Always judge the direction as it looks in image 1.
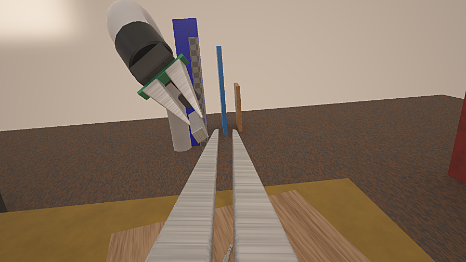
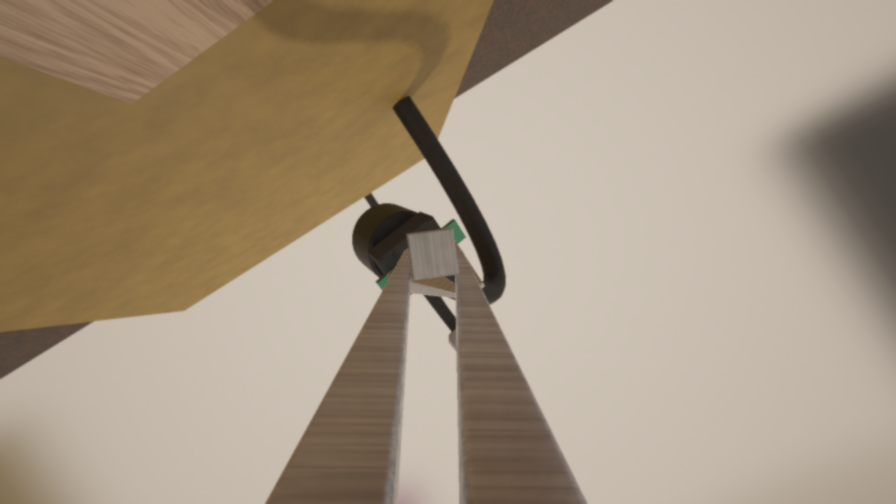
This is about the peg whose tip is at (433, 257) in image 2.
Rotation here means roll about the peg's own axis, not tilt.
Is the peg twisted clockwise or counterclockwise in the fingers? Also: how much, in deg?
8.8° clockwise
